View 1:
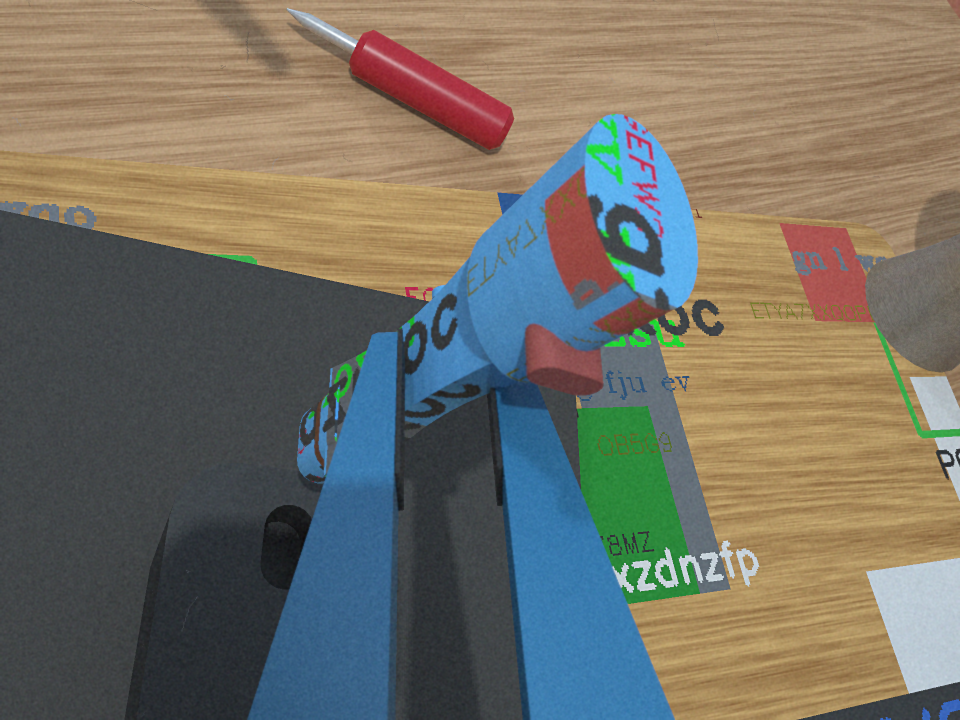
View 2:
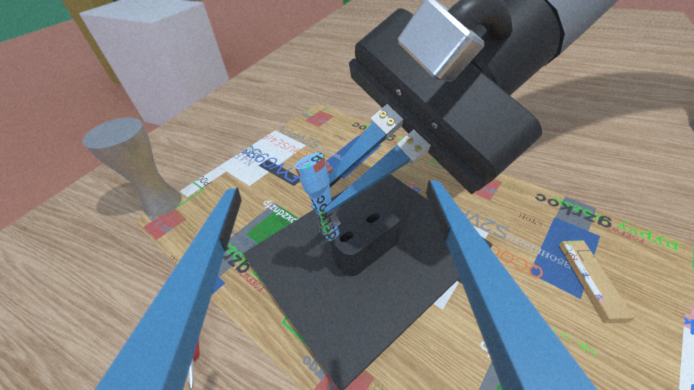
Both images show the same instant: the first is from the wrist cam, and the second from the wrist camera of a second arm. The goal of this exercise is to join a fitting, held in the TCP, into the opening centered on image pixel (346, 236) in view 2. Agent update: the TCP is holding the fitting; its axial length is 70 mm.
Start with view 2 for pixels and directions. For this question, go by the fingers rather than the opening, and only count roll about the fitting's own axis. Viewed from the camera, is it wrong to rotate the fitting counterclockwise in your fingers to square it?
No
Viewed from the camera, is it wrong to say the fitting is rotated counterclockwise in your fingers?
Yes
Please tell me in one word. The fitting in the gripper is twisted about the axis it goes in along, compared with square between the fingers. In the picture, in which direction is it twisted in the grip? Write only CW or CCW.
CW
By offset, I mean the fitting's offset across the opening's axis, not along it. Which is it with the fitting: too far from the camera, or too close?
Too close to the camera, 6 mm.
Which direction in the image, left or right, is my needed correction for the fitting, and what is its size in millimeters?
Right, 11 mm
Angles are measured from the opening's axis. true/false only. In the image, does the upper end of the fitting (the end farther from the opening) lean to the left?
true
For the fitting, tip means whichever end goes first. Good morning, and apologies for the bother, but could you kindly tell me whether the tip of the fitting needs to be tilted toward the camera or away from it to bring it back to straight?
Away
